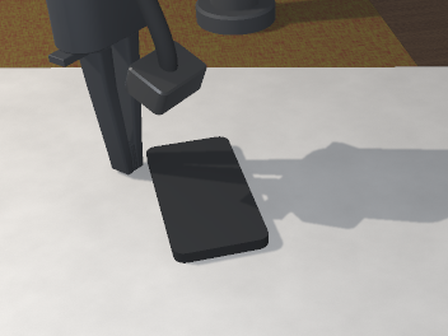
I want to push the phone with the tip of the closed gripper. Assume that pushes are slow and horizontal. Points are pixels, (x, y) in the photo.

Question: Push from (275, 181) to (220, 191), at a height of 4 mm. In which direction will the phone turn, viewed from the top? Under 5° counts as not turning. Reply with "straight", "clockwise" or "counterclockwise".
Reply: straight
